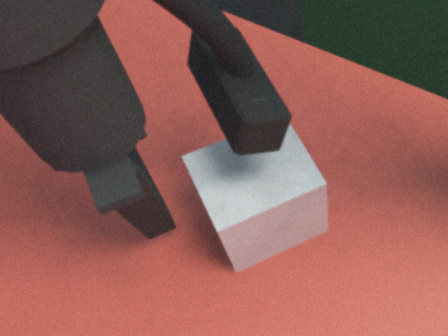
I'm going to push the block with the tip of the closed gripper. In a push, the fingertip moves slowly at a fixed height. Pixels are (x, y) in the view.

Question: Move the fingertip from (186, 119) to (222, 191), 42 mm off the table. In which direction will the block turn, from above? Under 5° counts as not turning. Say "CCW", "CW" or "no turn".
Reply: CCW
